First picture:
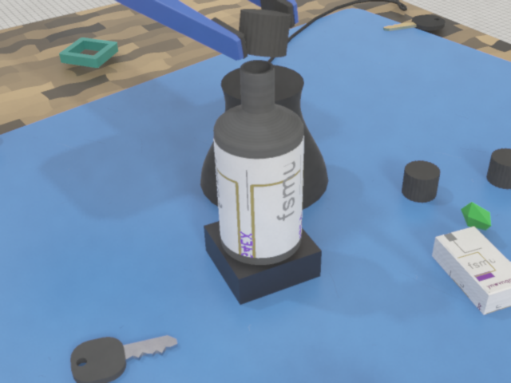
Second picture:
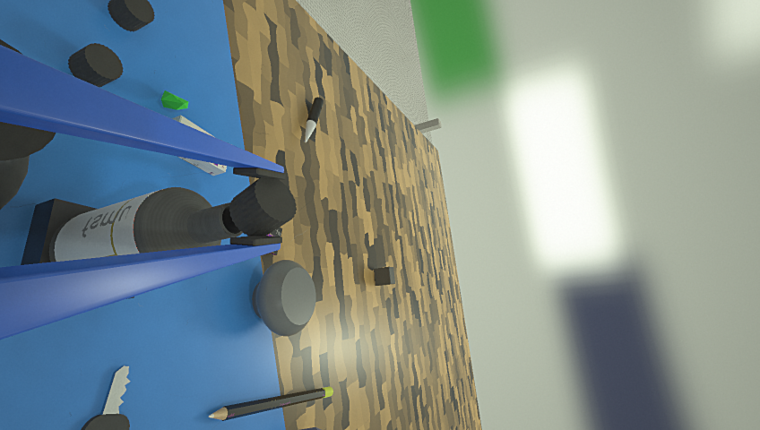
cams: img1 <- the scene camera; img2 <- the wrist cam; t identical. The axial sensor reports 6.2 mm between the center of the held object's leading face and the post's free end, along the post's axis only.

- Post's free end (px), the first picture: [257, 66]
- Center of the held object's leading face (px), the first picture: [261, 52]
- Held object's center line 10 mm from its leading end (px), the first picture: [264, 23]
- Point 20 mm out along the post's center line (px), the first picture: [256, 13]
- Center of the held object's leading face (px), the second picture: [251, 215]
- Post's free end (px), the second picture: [233, 219]
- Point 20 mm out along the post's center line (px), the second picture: [277, 209]
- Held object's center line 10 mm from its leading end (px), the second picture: [269, 203]
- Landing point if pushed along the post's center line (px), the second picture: [238, 218]
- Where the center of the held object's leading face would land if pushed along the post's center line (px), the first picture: [261, 68]
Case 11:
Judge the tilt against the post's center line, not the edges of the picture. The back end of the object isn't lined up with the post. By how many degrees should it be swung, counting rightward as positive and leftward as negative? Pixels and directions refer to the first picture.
-7°
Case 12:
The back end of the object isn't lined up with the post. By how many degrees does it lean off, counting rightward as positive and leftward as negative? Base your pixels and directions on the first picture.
+7°
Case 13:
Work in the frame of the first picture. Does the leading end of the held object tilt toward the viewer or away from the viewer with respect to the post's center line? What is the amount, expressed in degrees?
15° toward
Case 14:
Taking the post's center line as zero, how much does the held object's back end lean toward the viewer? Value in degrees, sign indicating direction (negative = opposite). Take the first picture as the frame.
-15
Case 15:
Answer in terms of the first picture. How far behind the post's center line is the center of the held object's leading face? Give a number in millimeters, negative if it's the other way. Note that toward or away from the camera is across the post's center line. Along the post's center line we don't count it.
-2
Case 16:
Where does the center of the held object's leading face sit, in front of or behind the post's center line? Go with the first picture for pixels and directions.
In front
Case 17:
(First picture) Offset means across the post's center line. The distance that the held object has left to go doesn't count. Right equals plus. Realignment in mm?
-2 mm
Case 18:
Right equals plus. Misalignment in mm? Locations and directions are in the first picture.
2 mm
